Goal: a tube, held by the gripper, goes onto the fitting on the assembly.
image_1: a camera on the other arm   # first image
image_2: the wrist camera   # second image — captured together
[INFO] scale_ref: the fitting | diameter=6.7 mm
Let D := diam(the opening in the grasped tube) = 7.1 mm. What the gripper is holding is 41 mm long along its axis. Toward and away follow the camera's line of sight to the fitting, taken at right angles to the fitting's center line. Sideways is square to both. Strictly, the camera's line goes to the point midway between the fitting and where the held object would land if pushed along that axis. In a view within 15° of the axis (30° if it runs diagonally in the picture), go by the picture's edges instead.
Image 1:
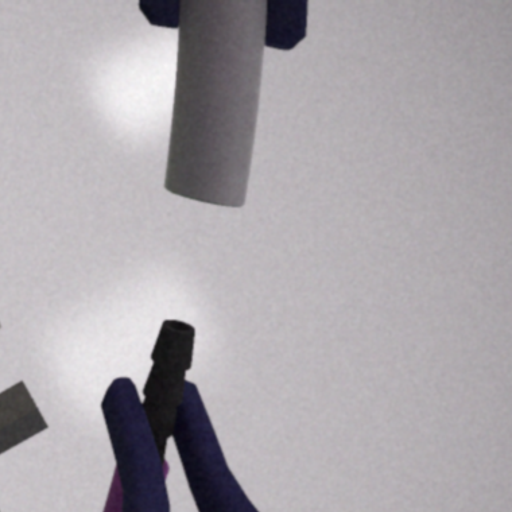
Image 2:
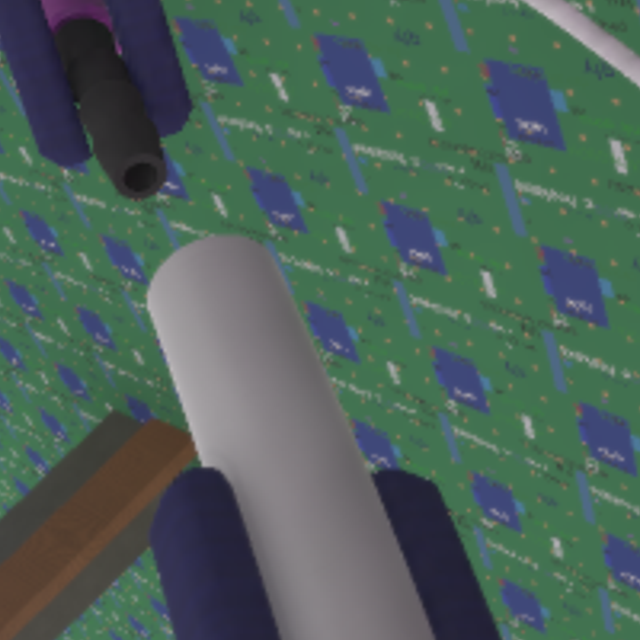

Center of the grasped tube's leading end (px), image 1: (204, 196)
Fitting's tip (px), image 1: (178, 326)
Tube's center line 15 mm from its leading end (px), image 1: (217, 83)
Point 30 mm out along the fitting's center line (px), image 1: (213, 120)
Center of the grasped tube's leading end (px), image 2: (212, 286)
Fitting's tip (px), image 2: (140, 177)
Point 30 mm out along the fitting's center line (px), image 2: (232, 408)
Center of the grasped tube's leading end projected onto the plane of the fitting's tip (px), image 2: (151, 144)
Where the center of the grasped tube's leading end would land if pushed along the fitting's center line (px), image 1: (177, 335)
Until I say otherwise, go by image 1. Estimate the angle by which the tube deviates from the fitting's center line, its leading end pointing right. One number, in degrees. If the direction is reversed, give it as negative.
0
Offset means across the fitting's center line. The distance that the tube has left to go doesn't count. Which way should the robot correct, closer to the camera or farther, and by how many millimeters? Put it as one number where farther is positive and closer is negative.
+3.6 mm
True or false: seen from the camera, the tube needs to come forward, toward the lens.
False
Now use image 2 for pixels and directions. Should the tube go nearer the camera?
No
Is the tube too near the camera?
Yes
